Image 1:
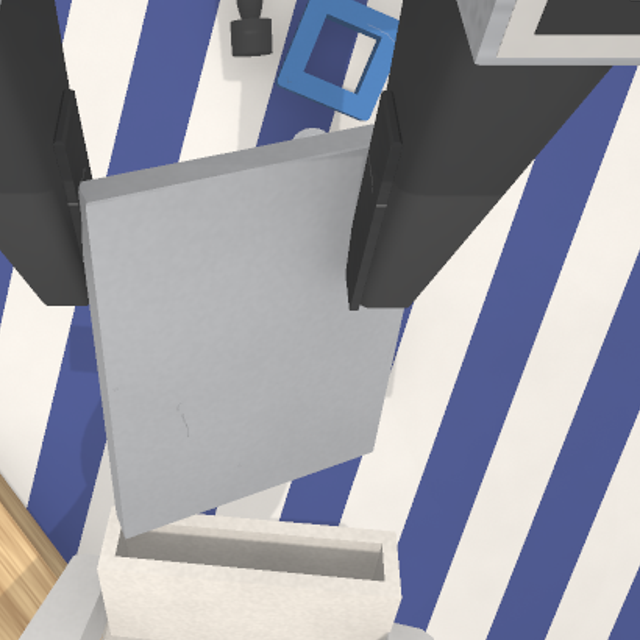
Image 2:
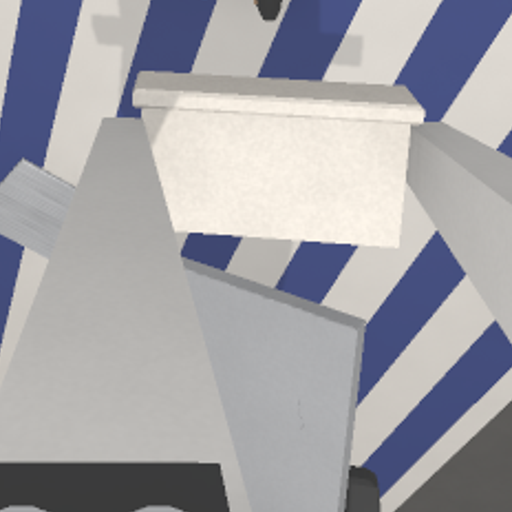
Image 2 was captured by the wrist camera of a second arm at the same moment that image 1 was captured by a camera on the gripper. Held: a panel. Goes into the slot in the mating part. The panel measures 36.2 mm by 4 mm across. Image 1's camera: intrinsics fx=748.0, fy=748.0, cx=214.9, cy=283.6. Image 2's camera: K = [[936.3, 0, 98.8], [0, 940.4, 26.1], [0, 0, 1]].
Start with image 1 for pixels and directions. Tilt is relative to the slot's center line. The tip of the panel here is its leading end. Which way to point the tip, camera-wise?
Away from the camera.
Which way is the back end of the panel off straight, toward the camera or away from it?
Away from the camera, by 2°.
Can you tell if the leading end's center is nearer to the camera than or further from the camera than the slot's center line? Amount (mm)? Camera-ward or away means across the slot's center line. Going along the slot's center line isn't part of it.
3 mm further
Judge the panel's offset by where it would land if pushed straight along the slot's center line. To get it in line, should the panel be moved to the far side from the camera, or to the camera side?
To the camera side, 3 mm.
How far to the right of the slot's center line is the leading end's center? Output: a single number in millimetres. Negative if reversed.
0
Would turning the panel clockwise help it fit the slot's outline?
Yes.
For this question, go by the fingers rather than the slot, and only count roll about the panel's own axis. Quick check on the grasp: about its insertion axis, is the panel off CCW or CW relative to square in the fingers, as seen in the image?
CCW
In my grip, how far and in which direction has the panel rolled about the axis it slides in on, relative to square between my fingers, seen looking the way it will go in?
24° counterclockwise
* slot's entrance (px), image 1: (249, 549)
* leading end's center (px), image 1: (249, 482)
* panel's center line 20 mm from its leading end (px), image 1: (255, 378)
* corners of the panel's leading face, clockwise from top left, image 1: (116, 515), (358, 432), (372, 452), (125, 540)
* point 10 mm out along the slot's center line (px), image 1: (251, 511)
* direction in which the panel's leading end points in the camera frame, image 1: [-0.01, 0.78, 0.62]
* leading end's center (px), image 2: (260, 289)
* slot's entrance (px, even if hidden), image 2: (264, 225)
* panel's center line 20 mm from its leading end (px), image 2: (252, 390)
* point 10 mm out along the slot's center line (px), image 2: (260, 280)
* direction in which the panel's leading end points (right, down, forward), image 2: [0.03, -0.97, -0.24]
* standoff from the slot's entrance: 13 mm
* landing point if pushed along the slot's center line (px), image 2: (265, 219)
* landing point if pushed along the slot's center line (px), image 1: (247, 533)
